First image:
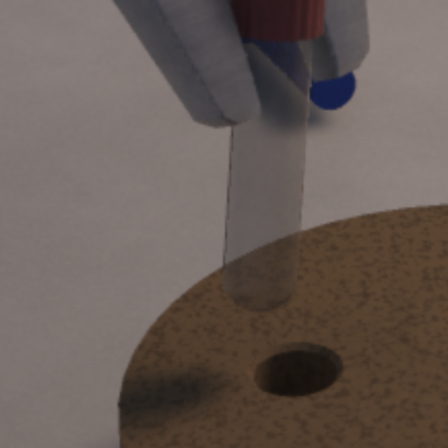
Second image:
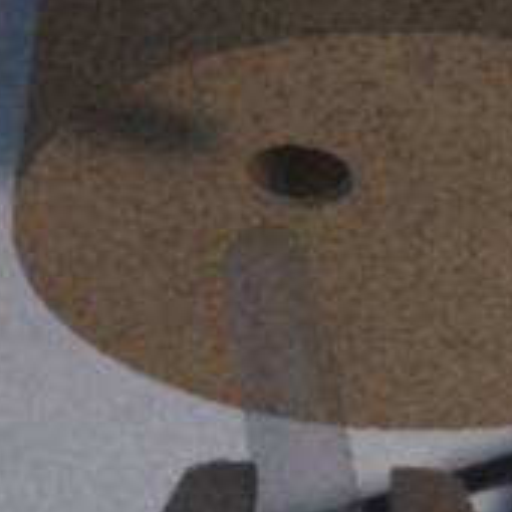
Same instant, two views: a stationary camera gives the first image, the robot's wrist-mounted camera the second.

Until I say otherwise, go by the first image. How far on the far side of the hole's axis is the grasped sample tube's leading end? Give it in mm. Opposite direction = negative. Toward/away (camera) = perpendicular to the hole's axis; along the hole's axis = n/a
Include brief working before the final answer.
The first image: tip at (257, 308), hole at (295, 368)
The second image: tip at (263, 232), hole at (295, 177)
Let g be the gap along the axis, d the offset away from the first image's camera, and s the offset to the right in the first image
s ≈ -3.9 mm
In the first image it looks 6.8 mm out along the axis: 0.83 g + 0.55 d = 6.8
In the second image it looks 5.0 mm out along the axis: 0.84 g - 0.41 d + 0.35 s = 5.0
Solving: g = 7.8 mm, d = 0.5 mm
So: 0.5
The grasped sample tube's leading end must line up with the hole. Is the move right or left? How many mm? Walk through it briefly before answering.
Tip at (257, 308), hole at (295, 368)
Gap along the axis ≈ 7.8 mm
Pushed straight in, it lands at (260, 368)
Its miss has a component of 34.6 px left
Scale that way ≈ 8.89 px/mm
Offset = 34.6 / 8.89 = 3.9 mm
So: right, 3.9 mm
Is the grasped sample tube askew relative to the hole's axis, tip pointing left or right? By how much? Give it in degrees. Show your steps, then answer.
Tip at (257, 308)
30 mm back along its center line: (274, 49)
If it were straight, that would be at (245, 66)
The difference has a component of 29.4 px right
At about 9.32 px/mm, that's 29.4 / 9.32 = 3.2 mm
Its rear end leans asin(3.2 / 30) = 6° that way, so its tip points left
So: left, 6°
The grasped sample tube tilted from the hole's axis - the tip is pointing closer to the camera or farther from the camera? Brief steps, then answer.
If it were straight, the grasped sample tube would be seen about 58° from end-on
It's seen about 68° from end-on
Its rear end leans 68 - 58 = 10° farther from the camera, so its tip points closer to the camera
So: closer
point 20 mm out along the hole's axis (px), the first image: (288, 213)
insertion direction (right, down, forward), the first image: [0.00, 0.93, 0.38]
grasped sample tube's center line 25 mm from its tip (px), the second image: (305, 483)
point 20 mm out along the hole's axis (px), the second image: (285, 371)
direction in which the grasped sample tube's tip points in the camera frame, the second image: [-0.19, -0.88, 0.43]
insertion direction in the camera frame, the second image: [0.00, -0.91, 0.41]
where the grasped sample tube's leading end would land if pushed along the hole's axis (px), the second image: (268, 158)
